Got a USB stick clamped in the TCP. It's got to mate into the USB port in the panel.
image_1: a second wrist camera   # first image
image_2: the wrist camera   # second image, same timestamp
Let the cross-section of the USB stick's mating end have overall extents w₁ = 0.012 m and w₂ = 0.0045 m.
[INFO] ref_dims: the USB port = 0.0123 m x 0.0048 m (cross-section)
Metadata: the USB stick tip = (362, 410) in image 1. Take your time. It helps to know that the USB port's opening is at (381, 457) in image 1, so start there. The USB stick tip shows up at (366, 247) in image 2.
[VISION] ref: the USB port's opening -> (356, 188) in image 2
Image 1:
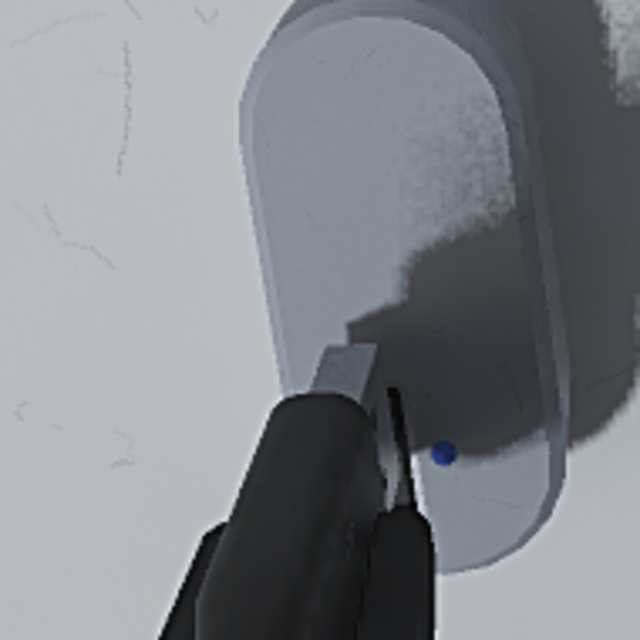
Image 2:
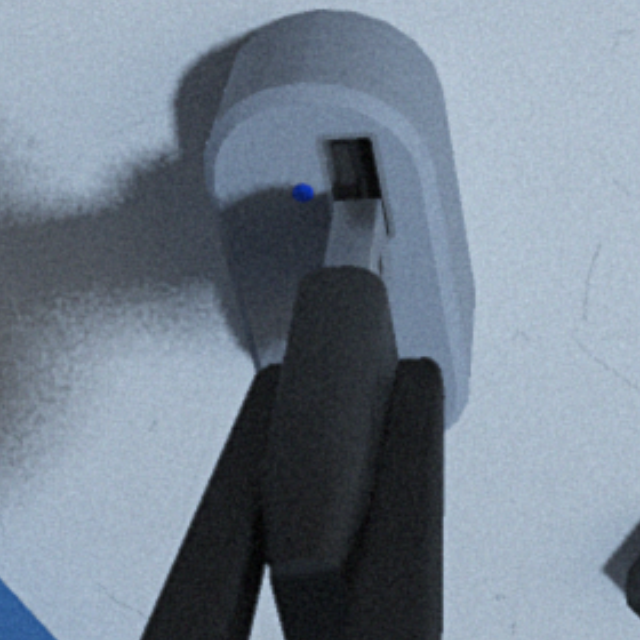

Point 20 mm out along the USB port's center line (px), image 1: (342, 617)
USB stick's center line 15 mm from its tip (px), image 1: (326, 529)
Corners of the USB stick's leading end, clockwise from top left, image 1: (324, 344), (380, 341), (400, 476), (345, 479)
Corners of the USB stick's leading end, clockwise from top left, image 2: (333, 199), (380, 196), (397, 292), (352, 295)
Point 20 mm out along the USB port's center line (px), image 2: (325, 354)
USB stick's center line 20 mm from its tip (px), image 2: (343, 415)
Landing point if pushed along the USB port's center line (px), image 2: (368, 231)
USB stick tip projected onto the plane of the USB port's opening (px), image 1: (366, 396)

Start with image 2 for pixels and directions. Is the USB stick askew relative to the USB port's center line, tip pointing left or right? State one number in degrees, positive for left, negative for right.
1

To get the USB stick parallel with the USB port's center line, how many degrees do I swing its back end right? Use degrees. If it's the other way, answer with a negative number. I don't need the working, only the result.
-1

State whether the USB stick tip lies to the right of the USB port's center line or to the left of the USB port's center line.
Right

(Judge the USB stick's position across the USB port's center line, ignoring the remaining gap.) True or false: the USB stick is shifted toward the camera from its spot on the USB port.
False

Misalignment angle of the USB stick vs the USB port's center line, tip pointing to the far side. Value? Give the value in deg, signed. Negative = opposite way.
2
